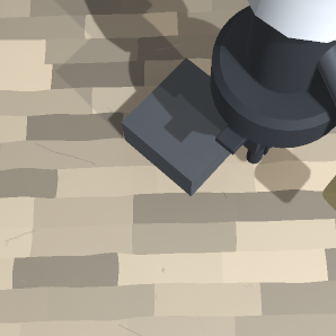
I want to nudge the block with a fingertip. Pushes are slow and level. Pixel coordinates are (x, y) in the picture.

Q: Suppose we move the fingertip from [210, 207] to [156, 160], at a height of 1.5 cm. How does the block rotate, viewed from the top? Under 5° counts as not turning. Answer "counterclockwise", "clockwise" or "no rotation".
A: clockwise
